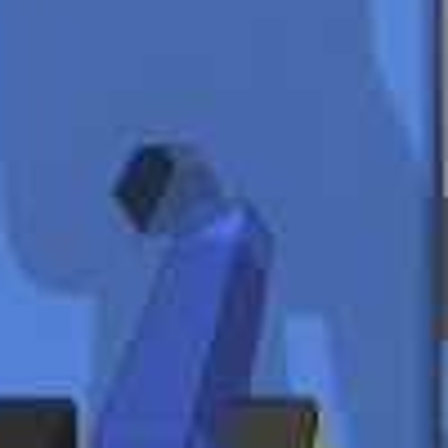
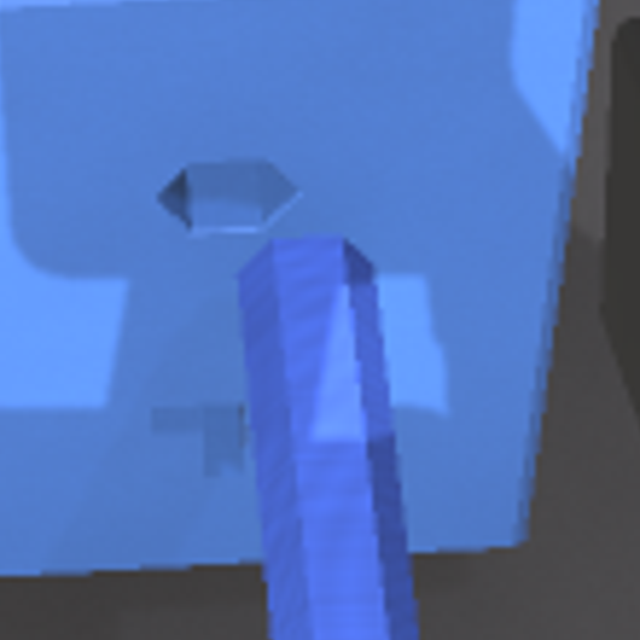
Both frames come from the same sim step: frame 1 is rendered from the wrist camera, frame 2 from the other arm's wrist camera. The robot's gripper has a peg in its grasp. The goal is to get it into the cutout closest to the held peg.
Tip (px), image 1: (222, 244)
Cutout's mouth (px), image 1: (167, 193)
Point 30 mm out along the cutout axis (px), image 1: (137, 262)
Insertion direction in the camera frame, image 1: [0.00, -0.32, 0.95]
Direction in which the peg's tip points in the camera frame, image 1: [0.00, -0.31, 0.95]
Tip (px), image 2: (305, 269)
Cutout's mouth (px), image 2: (227, 197)
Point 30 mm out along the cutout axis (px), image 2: (257, 533)
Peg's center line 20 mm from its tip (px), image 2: (329, 489)
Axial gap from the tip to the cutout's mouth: 4 mm
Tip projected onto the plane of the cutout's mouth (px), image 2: (300, 224)
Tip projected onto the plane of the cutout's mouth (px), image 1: (224, 235)

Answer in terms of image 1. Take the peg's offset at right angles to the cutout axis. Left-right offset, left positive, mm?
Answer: -6 mm

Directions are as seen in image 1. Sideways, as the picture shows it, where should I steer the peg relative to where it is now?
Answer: Further left

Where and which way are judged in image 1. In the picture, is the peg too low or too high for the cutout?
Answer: It's too low in the picture.

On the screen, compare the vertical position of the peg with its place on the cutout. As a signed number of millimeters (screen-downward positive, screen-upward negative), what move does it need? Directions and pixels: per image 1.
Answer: -4 mm

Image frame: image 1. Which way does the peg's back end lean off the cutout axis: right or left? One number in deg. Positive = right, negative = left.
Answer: 0
